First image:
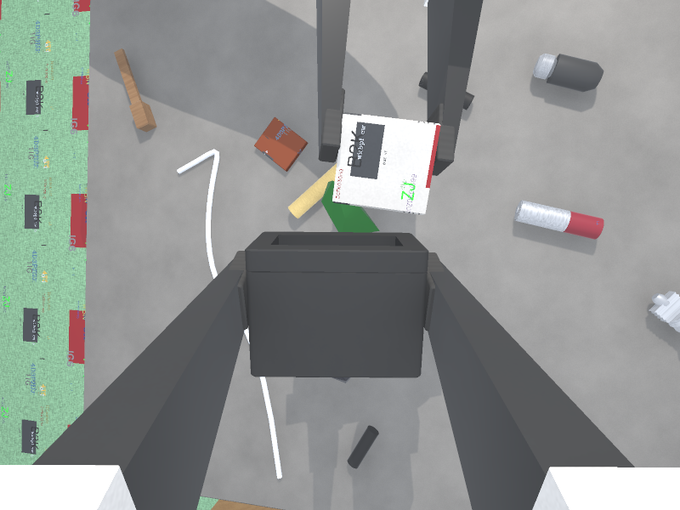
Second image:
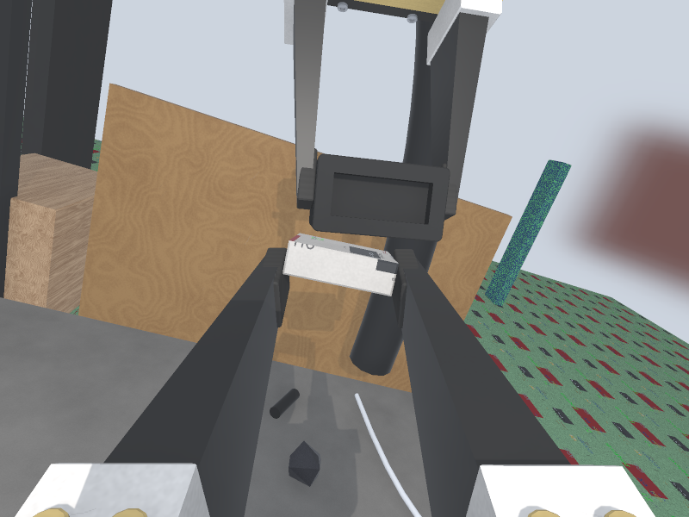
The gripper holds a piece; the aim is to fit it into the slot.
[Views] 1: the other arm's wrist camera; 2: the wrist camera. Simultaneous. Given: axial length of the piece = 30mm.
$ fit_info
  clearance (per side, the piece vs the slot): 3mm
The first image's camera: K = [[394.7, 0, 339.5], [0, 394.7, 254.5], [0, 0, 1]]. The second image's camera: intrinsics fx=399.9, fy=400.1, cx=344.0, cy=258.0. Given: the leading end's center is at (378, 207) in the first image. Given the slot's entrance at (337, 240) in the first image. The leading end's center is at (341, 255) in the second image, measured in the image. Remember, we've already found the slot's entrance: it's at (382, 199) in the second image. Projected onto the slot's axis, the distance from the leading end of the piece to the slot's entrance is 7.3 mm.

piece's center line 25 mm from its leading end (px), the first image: (389, 134)
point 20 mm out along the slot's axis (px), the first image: (337, 172)
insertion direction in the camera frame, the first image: [-0.01, 0.97, 0.23]
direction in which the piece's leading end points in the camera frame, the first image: [-0.13, 0.97, 0.21]
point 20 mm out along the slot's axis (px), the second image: (395, 198)
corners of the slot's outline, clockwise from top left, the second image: (334, 172), (433, 183), (428, 224), (330, 215)
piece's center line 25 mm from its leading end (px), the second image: (340, 266)
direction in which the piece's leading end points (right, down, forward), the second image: [0.00, -0.14, 0.99]
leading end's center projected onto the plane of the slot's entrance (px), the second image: (338, 253)
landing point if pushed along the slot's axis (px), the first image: (377, 228)
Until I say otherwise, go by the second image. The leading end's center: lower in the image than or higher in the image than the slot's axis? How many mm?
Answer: lower, 20.0 mm
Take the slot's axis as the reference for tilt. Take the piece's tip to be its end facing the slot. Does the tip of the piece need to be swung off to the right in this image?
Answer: No.
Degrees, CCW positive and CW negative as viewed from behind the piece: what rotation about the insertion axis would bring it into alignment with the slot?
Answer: 6°
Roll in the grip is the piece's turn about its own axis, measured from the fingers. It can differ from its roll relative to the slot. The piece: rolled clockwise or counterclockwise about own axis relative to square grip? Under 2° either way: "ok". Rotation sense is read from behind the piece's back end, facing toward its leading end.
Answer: clockwise
